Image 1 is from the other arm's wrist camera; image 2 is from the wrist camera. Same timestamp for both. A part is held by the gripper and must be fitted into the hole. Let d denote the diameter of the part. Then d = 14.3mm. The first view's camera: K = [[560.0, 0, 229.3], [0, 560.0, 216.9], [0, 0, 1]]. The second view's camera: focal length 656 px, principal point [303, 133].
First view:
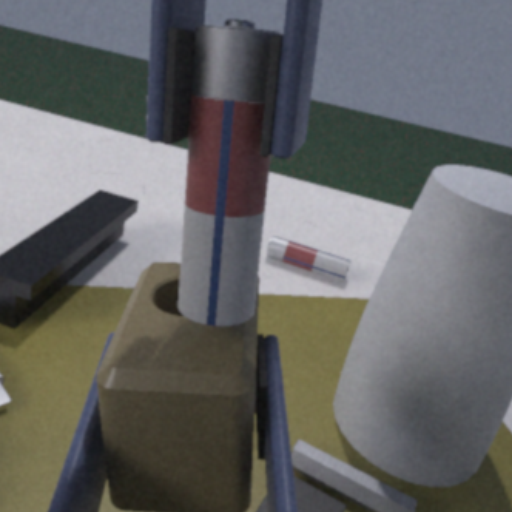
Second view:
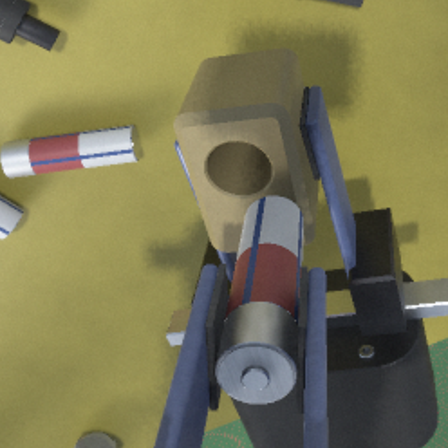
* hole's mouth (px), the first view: [190, 293]
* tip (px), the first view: [216, 309]
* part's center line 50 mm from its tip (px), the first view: [239, 28]
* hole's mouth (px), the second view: [238, 170]
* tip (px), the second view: [274, 220]
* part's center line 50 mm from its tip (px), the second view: [255, 375]
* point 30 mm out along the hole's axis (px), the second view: [216, 257]
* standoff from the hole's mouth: 5 mm
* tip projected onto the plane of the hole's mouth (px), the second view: [276, 208]
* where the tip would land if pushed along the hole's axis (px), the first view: [216, 330]
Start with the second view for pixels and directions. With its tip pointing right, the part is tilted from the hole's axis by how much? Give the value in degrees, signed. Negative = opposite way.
-1
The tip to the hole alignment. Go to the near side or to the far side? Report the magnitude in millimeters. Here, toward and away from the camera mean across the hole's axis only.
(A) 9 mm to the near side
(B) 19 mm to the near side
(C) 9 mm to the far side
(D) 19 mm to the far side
A
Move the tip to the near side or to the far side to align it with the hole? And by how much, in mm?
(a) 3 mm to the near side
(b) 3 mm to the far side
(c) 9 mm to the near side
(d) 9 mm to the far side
c
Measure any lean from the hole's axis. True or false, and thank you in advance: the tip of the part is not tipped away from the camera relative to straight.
False
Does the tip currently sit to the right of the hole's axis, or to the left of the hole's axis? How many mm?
right, 11 mm
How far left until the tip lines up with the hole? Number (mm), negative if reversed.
11
